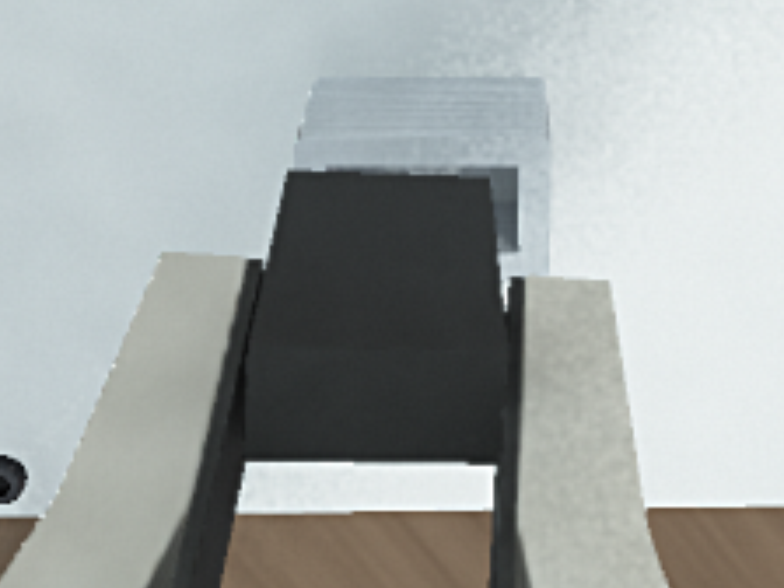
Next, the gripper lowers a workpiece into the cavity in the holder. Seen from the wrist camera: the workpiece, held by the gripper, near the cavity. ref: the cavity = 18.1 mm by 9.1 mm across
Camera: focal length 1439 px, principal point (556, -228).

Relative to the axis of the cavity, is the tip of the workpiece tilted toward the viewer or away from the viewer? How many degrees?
Away, 5.2 deg
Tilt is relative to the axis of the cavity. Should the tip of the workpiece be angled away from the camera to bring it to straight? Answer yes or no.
no
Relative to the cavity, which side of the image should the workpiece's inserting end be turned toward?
Right
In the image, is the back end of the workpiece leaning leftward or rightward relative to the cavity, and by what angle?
Rightward, 2.8°
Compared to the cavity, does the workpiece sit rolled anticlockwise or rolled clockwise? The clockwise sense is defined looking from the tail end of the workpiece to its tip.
Clockwise
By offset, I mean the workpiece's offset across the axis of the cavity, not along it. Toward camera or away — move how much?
5 mm away from the camera.
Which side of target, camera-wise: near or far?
Near.
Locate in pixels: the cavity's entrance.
(423, 210)
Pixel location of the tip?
(386, 218)
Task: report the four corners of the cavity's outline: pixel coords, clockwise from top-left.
(325, 166), (519, 165), (518, 252), (328, 254)
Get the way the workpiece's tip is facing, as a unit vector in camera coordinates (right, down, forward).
[-0.09, -0.14, 0.99]
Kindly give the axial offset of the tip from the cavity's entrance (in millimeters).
10 mm
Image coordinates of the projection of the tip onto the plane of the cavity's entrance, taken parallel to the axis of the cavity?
(395, 159)
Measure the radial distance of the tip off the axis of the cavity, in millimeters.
6 mm
